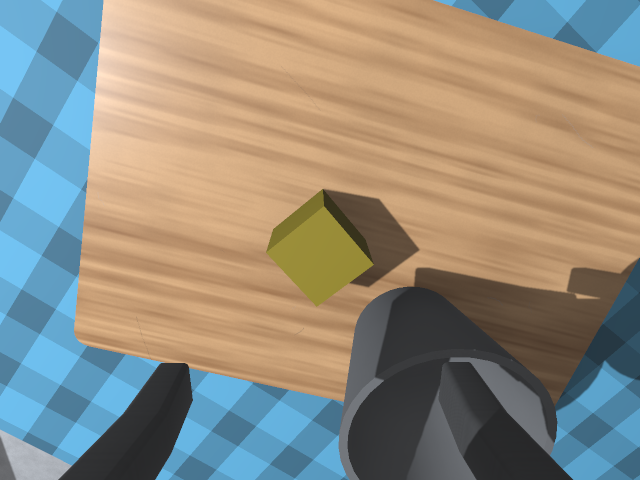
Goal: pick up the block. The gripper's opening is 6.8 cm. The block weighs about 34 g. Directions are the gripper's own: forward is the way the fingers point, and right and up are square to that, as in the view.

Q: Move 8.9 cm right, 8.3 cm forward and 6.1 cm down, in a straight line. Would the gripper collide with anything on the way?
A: Yes.

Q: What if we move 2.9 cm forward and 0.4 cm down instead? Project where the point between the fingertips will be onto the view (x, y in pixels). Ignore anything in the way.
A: (316, 337)
